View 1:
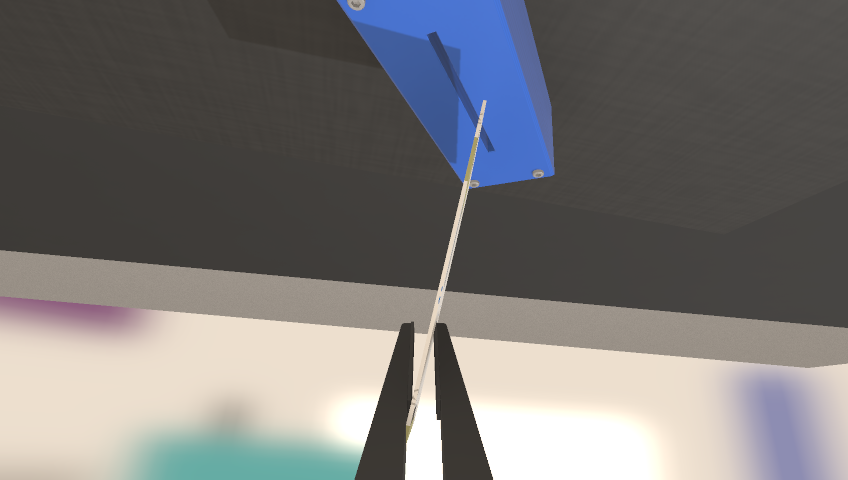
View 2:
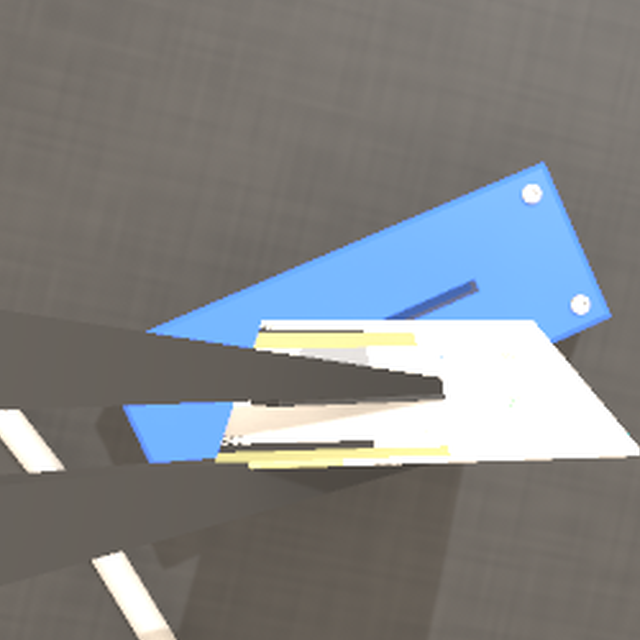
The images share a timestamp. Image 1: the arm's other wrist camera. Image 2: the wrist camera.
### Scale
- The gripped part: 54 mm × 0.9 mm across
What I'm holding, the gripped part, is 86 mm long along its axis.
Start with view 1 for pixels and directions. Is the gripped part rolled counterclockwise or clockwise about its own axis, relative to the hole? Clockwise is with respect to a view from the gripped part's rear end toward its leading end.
clockwise
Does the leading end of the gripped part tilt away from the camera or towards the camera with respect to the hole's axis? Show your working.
If it were straight, the gripped part would be seen about 55° from end-on
It's seen about 59° from end-on
Its rear end leans 59 - 55 = 4° away from the camera, so its leading end points towards the camera
=> towards
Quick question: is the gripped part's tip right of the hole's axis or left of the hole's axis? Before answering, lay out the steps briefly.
Leading end at [474, 151], hole at [466, 103]
Gap along the axis ≈ 11.3 mm
Pushed straight in, it lands at [475, 123]
Its miss has a component of 10.3 px right
Scale that way ≈ 3.09 px/mm
Offset = 10.3 / 3.09 = 3.3 mm
=> right
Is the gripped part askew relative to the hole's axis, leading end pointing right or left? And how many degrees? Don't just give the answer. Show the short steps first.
Leading end at [474, 151]
50 mm back along its center line: [440, 300]
If it were straight, that would be at [469, 301]
The difference has a component of 29.7 px left
At about 3.52 px/mm, that's 29.7 / 3.52 = 8.4 mm
Its rear end leans asin(8.4 / 50) = 10° that way, so its leading end points right
=> right, 10 degrees
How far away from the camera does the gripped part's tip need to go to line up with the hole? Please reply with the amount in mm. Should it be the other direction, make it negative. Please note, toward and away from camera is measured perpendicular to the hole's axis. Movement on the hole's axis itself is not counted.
-9.9
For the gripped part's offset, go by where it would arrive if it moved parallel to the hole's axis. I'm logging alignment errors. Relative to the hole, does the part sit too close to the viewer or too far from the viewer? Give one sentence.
It sits too far from the viewer.
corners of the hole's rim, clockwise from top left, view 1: [426, 35], [435, 32], [494, 151], [487, 152]
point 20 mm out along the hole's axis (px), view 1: [463, 156]
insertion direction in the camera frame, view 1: [0.08, -0.92, 0.38]
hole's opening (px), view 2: [356, 338]
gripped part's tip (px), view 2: [400, 321]
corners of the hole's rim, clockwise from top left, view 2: [228, 387], [474, 279], [479, 291], [234, 399]
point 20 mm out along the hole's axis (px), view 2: [349, 344]
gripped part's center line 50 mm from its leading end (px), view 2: [417, 386]
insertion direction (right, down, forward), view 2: [-0.16, 0.00, 0.99]
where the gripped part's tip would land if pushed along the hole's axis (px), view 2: [402, 319]
